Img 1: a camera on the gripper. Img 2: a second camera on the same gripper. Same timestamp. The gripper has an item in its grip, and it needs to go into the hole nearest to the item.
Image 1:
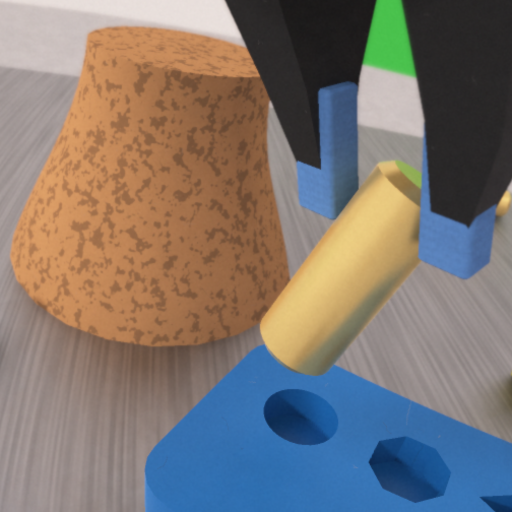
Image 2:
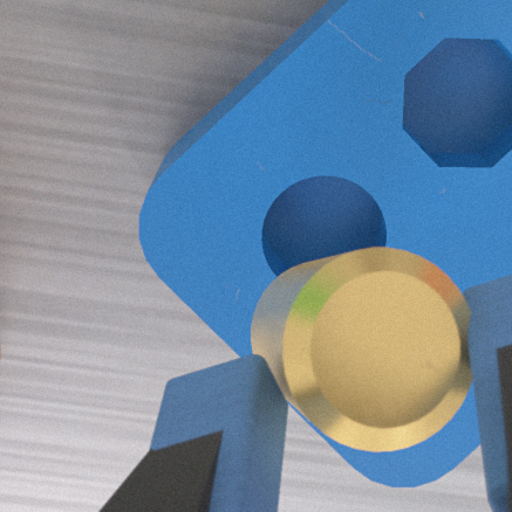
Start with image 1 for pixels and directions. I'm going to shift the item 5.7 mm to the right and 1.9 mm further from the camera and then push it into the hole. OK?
Not yet. Swing the item's back end 19 degrees to the left and 6 degrees nearer to the camera, pivoting on its tip. Then make that move, and push it straight in.
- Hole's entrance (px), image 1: (301, 415)
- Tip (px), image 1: (291, 350)
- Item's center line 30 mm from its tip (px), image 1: (382, 234)
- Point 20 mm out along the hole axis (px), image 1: (322, 348)
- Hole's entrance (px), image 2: (324, 236)
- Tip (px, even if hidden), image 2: (319, 331)
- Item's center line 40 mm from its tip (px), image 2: (382, 347)
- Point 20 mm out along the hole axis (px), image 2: (331, 286)
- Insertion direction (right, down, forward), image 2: [-0.09, -0.12, 0.99]
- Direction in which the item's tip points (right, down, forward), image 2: [-0.18, 0.21, 0.96]
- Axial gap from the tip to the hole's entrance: 18.8 mm
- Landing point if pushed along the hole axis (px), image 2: (313, 279)
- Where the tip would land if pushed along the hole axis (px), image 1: (274, 414)
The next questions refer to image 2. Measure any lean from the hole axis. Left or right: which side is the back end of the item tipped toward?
Right
